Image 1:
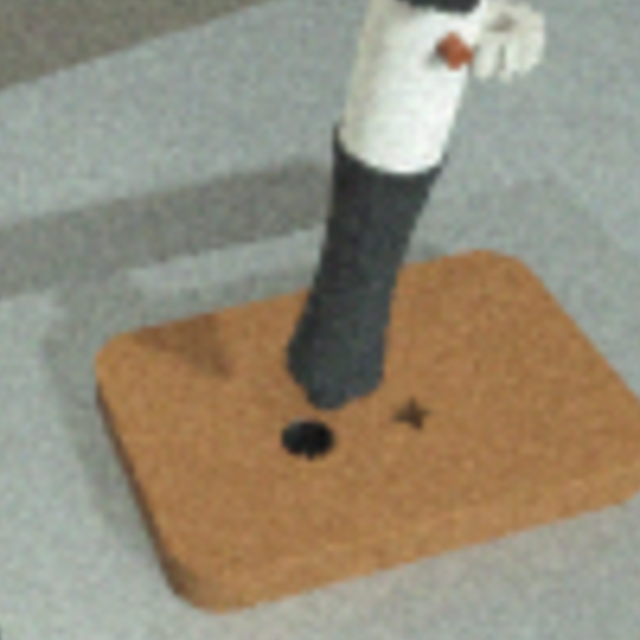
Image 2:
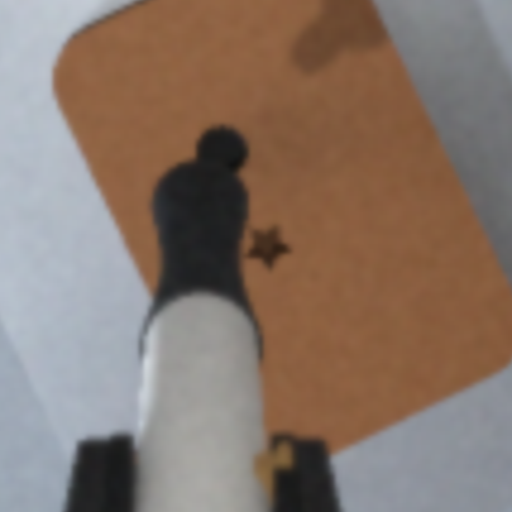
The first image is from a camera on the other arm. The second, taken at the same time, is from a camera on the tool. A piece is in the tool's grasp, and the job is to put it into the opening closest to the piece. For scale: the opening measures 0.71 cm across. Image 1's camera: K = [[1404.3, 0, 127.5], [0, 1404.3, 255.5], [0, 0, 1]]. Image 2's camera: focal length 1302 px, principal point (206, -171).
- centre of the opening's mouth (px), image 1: (308, 438)
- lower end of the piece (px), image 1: (325, 395)
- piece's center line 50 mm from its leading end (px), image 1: (407, 78)
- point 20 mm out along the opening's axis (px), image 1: (314, 332)
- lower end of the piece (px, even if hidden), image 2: (200, 188)
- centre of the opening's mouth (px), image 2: (221, 152)
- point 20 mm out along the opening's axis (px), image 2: (227, 189)
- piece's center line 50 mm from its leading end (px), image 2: (201, 390)
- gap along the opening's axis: 12.1 mm
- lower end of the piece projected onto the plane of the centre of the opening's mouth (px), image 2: (198, 165)
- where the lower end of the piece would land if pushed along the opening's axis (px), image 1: (321, 458)
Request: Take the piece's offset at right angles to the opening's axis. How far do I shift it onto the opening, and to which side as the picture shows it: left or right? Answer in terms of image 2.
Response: 3.4 mm to the right
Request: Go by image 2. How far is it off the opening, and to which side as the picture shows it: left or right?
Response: 3.4 mm to the left
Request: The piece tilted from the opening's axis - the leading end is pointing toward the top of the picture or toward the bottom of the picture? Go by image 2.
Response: up
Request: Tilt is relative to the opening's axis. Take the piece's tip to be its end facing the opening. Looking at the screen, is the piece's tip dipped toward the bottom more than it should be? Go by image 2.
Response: No
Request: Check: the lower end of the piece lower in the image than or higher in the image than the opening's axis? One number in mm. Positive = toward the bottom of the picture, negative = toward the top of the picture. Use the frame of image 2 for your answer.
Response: 2.0
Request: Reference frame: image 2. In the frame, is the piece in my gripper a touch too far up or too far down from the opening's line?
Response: down
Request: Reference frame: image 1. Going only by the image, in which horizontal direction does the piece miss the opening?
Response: Rightward
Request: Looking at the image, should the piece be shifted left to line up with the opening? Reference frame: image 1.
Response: Yes
